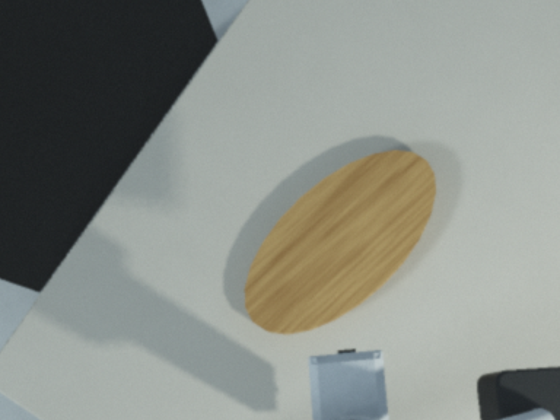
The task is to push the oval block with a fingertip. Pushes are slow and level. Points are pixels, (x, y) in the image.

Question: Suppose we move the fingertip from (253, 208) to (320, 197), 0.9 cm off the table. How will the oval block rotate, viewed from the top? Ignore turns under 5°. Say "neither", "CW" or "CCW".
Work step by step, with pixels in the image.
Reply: In the image, it goes mostly right.
The center of mass is at (342, 241).
The push's line passes above the center of mass.
Pushing right, above the center of mass, turns it clockwise.
Answer: CW
